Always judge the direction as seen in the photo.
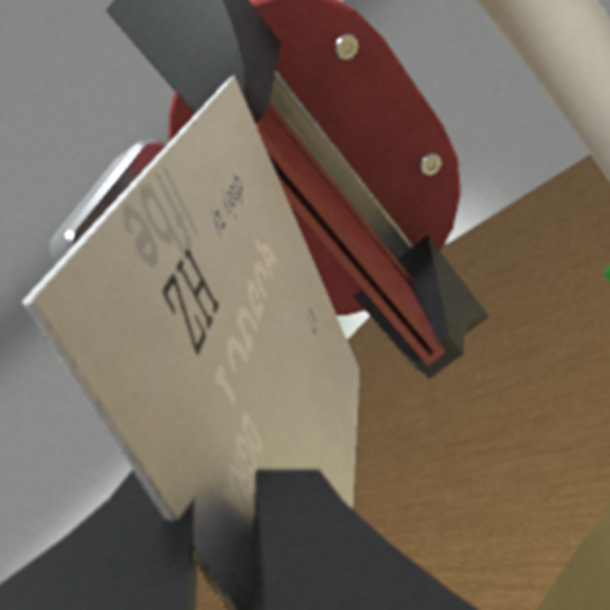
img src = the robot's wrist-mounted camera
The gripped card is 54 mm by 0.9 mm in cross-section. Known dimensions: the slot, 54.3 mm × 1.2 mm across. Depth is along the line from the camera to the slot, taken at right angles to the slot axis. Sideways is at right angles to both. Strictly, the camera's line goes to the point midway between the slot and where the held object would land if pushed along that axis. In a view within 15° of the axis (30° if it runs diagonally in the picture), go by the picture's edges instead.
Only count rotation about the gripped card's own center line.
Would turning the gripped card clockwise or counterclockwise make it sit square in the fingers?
clockwise
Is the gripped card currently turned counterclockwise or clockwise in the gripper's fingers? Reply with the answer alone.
counterclockwise
